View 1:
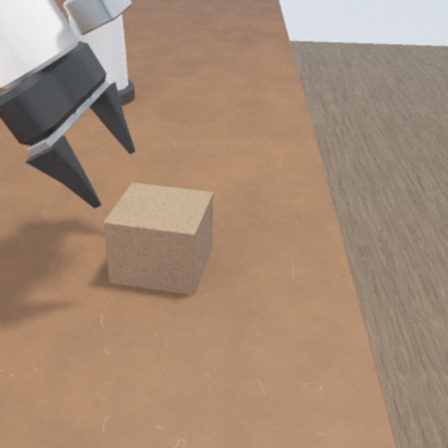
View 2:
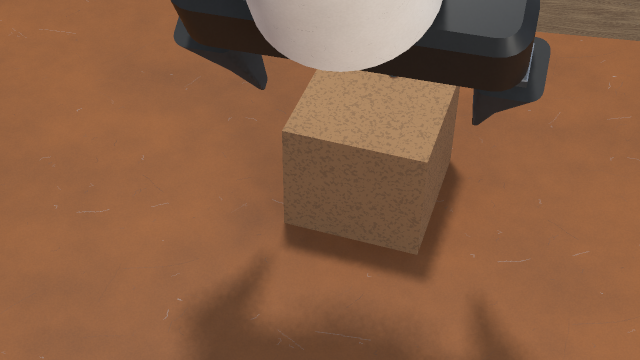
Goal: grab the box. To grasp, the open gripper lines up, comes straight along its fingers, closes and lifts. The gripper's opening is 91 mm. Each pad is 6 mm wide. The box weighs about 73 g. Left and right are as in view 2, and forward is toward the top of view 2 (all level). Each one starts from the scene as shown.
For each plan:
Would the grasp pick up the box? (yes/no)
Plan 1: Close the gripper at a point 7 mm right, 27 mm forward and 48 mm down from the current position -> yes
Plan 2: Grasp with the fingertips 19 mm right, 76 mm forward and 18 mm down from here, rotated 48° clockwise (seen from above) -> no
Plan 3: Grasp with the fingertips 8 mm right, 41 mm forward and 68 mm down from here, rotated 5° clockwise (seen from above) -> yes
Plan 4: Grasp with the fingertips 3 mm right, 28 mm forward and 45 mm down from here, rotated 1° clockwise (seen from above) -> yes
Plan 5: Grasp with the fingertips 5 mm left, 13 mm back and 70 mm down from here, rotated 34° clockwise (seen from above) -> no
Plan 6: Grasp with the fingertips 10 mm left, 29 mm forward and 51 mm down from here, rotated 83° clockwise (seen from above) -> no
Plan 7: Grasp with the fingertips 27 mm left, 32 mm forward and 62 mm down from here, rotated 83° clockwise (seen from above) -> no
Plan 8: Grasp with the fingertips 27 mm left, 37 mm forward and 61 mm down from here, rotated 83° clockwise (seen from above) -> no
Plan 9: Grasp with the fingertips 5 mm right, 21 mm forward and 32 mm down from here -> yes
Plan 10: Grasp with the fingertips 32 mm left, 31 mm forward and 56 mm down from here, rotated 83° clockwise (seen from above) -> no
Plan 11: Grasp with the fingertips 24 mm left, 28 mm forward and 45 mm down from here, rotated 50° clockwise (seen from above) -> no
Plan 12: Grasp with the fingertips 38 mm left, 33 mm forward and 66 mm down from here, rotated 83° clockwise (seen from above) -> no
